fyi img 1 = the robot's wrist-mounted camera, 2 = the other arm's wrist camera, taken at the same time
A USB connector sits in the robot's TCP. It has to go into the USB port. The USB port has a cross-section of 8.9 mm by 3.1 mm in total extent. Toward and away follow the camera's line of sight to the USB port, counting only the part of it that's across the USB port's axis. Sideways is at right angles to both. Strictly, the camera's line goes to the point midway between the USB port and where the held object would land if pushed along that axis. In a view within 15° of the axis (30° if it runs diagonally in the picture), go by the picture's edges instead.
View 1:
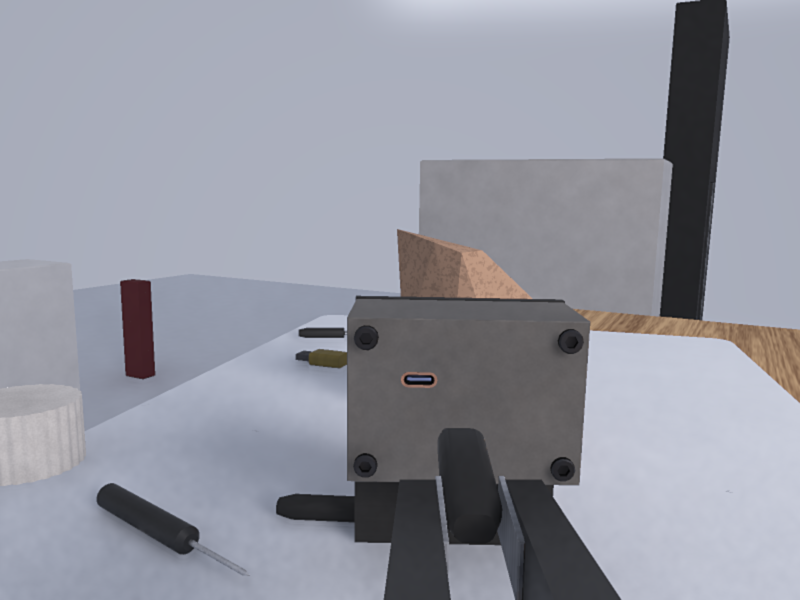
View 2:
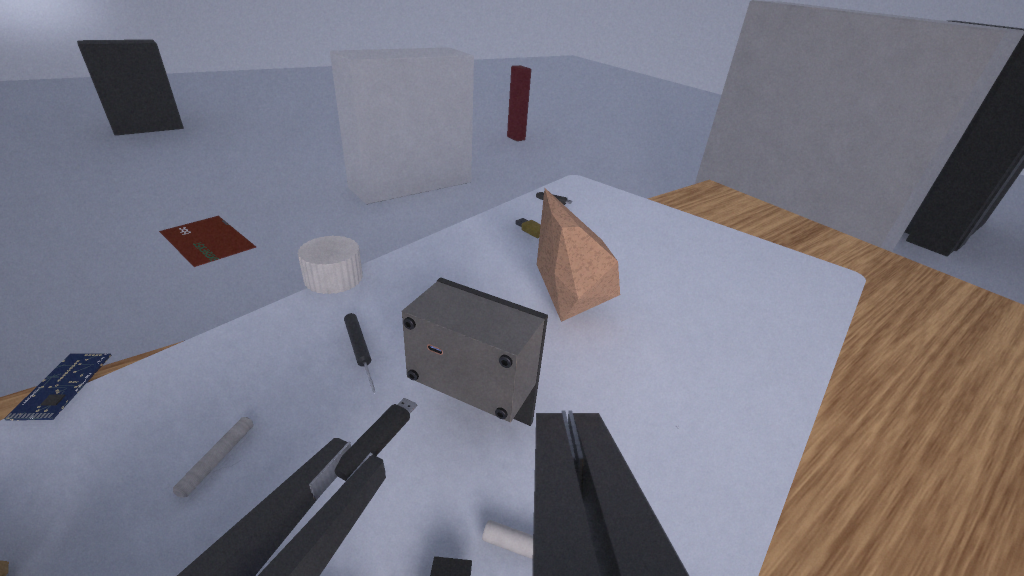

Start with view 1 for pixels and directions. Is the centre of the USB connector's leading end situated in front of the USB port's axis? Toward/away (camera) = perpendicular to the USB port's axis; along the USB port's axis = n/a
No
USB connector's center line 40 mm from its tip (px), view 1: (472, 513)
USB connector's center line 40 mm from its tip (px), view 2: (350, 465)
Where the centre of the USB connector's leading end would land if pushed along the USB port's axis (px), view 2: (449, 359)
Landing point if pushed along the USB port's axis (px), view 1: (450, 390)
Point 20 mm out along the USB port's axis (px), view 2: (412, 372)
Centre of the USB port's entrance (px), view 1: (419, 379)
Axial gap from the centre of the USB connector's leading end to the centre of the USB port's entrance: 34 mm
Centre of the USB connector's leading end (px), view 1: (459, 432)
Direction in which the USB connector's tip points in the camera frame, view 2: [0.44, -0.48, 0.76]
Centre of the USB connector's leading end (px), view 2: (410, 401)
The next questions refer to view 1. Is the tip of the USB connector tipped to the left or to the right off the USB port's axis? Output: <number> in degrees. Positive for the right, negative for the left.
1
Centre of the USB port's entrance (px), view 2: (434, 349)
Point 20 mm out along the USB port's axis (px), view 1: (420, 401)
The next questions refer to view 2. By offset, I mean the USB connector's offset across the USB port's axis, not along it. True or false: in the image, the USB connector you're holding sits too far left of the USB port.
False
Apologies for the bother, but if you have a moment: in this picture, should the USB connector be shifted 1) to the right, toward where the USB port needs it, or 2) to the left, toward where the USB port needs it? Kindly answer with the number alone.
2
